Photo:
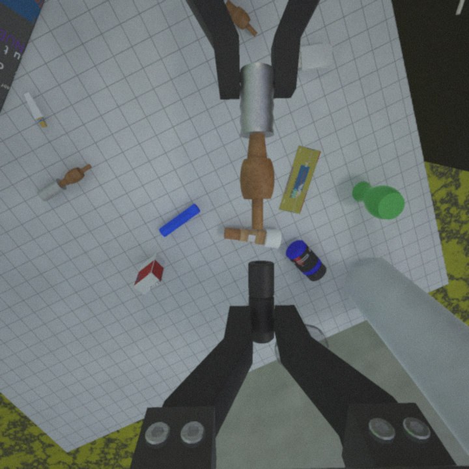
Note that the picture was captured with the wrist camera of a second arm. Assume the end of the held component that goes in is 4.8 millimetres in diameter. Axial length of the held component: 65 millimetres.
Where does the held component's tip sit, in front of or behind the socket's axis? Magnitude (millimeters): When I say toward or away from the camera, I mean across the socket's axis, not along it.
Hard to tell from this view: somewhere between 1.0 mm in front and 9.0 mm behind. A closer look or another angle would help.
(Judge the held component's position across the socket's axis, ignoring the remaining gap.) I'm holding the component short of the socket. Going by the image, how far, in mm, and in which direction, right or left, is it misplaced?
1.4 mm, left
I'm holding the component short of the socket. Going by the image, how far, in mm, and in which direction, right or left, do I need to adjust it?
1.4 mm, right
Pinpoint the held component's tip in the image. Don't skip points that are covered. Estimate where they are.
(257, 228)
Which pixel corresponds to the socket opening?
(261, 262)
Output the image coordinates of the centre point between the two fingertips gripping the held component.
(256, 94)
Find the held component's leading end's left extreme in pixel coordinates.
(251, 228)
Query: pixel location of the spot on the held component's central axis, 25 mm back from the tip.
(257, 169)
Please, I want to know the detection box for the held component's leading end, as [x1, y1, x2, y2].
[251, 228, 263, 229]
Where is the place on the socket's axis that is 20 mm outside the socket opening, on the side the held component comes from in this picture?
(260, 214)
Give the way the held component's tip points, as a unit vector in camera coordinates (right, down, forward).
[0.01, 1.00, 0.09]
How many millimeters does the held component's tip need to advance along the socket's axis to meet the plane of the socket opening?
14.0 mm
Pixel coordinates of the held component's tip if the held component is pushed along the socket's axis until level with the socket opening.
(257, 261)
